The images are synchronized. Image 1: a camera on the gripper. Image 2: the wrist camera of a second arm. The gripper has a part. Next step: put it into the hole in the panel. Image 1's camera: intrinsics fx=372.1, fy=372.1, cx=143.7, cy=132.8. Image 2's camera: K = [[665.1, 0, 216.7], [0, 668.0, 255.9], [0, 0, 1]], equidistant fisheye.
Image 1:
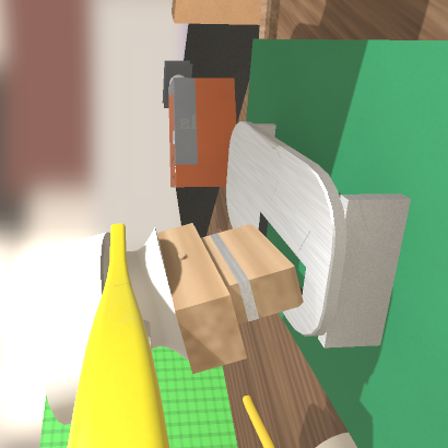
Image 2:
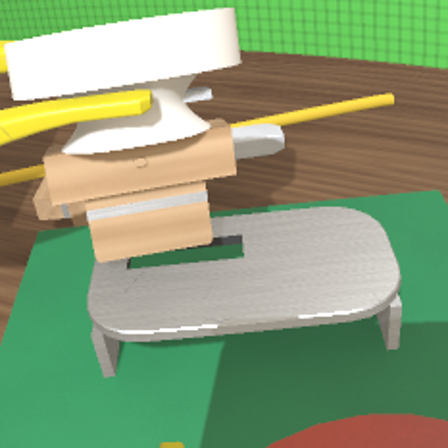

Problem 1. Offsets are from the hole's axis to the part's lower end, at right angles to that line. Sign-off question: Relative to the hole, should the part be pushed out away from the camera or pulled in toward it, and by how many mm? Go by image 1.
Out away from the camera, 8.0 mm
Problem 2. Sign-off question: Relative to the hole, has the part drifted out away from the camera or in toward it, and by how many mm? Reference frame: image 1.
In toward the camera, 8.0 mm
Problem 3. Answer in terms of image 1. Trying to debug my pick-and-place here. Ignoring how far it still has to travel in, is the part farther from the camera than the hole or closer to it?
Closer
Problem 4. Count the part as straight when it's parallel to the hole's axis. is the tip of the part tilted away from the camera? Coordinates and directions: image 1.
no
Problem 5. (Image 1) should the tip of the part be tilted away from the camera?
yes
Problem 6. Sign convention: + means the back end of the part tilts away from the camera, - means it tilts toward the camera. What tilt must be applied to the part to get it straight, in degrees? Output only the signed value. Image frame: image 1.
-8
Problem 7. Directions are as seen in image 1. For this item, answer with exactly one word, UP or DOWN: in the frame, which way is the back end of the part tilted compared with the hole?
DOWN
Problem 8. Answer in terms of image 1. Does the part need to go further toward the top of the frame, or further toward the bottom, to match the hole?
Further toward the top
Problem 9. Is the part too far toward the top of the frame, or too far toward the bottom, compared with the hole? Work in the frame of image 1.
Too far toward the bottom
